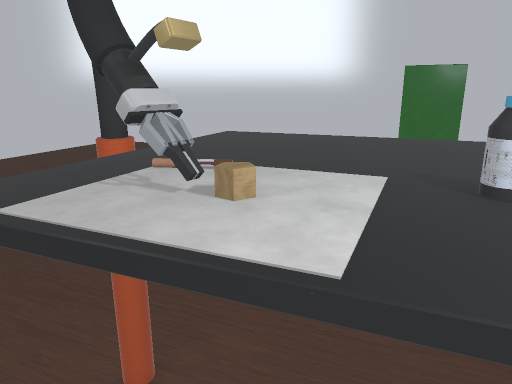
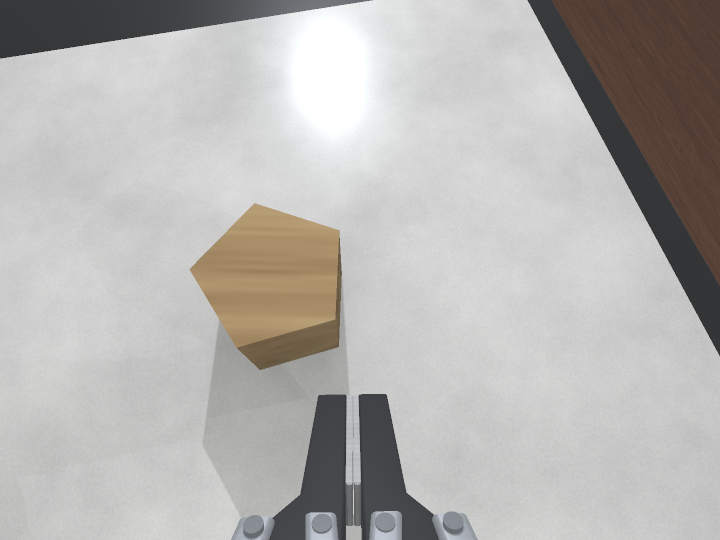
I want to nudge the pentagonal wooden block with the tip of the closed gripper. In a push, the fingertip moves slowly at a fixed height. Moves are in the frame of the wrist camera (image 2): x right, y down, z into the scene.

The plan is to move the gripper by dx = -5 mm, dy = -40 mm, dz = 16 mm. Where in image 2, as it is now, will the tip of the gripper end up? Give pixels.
(340, 289)

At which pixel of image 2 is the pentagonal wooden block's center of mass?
(280, 291)

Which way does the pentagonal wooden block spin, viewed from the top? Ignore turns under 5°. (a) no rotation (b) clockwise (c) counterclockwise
c

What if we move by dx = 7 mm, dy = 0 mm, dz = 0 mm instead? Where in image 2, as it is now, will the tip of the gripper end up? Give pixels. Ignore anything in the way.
(373, 413)

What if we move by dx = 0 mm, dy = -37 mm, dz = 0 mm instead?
(352, 299)

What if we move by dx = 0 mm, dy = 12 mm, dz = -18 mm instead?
(351, 474)

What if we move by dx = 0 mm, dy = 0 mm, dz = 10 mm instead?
(353, 404)
